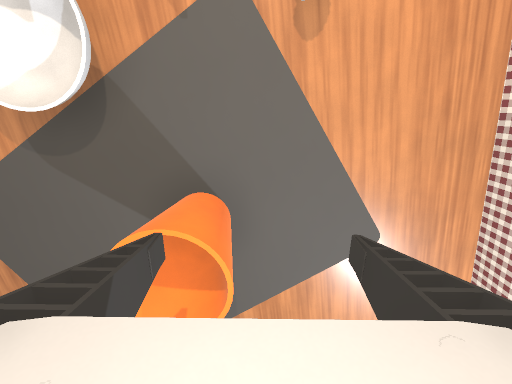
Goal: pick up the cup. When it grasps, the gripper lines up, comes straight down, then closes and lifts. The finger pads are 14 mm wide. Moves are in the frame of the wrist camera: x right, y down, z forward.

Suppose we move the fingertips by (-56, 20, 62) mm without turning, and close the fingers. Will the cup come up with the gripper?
Yes.
